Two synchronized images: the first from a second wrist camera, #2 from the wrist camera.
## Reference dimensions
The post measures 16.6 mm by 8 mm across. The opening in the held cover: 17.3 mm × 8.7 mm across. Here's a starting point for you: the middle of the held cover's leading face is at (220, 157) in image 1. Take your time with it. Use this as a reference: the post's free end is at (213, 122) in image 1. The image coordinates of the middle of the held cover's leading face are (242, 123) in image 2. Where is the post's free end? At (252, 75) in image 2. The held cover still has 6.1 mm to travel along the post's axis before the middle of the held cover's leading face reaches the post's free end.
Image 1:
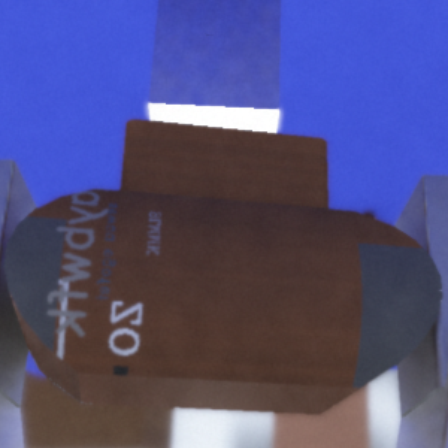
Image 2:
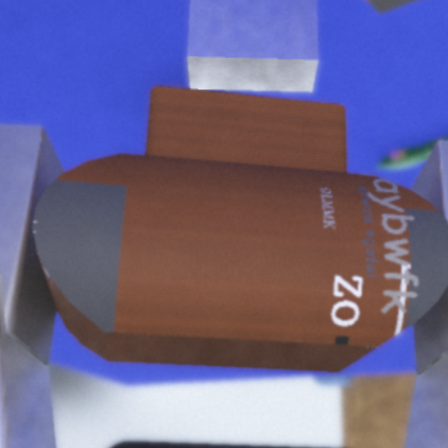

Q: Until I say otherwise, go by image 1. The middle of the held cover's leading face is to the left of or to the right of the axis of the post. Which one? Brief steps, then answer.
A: Leading end at (220, 157), post at (213, 122)
Gap along the axis ≈ 6.1 mm
Pushed straight on, it lands at (222, 115)
Its miss has a component of 8.6 px to the right
Scale that way ≈ 7.7 px/mm
Offset = 8.6 / 7.7 = 1.1 mm
=> Right
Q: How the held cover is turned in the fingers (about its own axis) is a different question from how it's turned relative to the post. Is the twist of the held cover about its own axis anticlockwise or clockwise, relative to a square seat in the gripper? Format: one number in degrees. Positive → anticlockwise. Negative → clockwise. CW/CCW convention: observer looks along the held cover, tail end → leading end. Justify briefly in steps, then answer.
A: Across its leading end, its midline runs from (124, 148) to (313, 166)
Square in the fingers, that would run from (124, 153) to (316, 160)
So it's rolled about 7° clockwise
=> -7
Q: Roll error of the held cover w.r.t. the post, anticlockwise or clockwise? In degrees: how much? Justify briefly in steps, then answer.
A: Across its leading end, its midline runs from (124, 148) to (313, 166)
Matched to the post, that would run from (124, 153) to (316, 160)
So it's rolled about 7° clockwise
=> Clockwise, 7 degrees
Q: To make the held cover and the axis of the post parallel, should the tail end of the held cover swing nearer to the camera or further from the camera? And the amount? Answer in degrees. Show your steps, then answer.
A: If it were straight, the held cover would be seen about 62° from end-on
It's seen about 62° from end-on
Its tail end leans 62 - 62 = 0°
=> 0 degrees
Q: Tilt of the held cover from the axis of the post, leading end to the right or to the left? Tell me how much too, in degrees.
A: Left, 1 degree
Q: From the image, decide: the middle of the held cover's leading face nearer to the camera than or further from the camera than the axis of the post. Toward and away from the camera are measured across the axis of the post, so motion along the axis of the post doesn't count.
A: Nearer
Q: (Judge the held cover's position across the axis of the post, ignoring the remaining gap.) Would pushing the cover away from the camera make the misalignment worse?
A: No
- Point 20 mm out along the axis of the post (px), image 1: (205, 266)
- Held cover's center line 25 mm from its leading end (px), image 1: (214, 352)
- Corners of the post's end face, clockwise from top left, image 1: (148, 103), (279, 109), (274, 140), (152, 134)
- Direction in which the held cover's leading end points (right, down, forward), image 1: [0.02, -0.92, 0.40]
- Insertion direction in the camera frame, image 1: [0.03, -0.92, 0.40]
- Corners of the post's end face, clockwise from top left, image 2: (186, 56), (318, 60), (312, 92), (189, 89)
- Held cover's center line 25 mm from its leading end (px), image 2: (236, 312)
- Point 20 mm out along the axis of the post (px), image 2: (250, 217)
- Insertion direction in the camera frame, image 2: [0.00, -0.92, 0.40]
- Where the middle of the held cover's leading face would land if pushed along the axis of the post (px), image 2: (243, 82)
